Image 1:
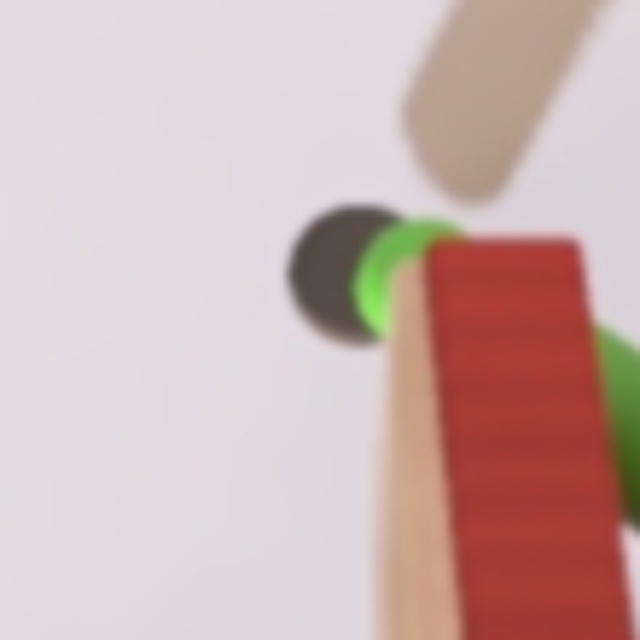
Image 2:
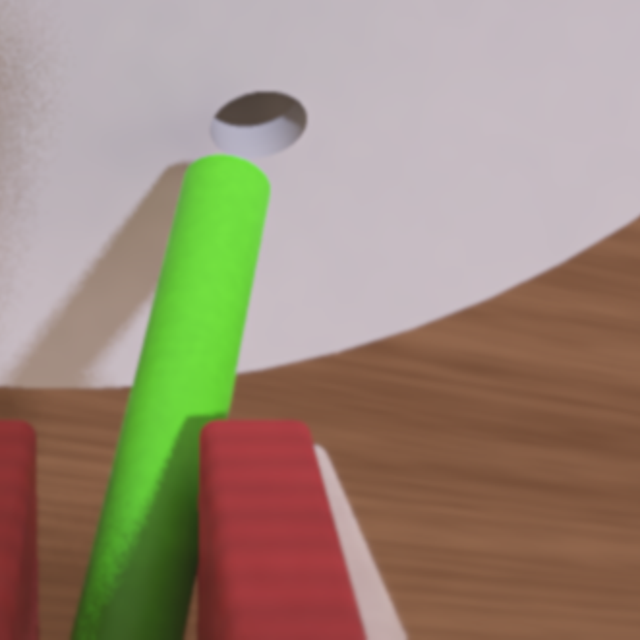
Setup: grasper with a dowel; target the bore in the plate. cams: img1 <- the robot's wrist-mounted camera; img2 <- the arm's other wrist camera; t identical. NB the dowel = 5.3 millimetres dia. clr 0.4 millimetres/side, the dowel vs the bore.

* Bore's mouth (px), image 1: [360, 275]
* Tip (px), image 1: [422, 282]
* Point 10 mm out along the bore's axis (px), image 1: [357, 325]
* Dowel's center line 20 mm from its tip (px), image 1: [590, 404]
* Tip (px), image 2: [227, 185]
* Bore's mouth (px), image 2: [258, 125]
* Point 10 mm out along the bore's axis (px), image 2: [285, 252]
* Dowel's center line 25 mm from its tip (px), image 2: [146, 550]
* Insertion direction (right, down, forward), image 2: [-0.10, -0.75, 0.66]
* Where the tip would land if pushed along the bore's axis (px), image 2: [217, 135]
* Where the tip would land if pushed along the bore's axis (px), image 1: [422, 262]
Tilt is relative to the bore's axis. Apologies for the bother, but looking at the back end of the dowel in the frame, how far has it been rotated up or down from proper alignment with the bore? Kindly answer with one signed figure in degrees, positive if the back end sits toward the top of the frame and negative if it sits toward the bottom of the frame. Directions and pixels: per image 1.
-2°
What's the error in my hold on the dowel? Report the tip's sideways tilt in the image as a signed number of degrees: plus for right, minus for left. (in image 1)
-17°
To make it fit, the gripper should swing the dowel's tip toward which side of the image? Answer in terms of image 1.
Right
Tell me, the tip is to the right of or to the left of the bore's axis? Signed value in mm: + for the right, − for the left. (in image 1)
2.5
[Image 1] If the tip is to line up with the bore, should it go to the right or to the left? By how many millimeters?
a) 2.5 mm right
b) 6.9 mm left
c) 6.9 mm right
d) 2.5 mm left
d
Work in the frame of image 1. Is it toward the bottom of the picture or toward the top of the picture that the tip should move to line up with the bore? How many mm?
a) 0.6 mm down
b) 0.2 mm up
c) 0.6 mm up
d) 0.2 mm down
a
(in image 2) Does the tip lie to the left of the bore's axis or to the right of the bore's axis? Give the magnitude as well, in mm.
Left, 2.6 mm
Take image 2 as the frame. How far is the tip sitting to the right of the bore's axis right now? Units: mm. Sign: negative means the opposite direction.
-2.6
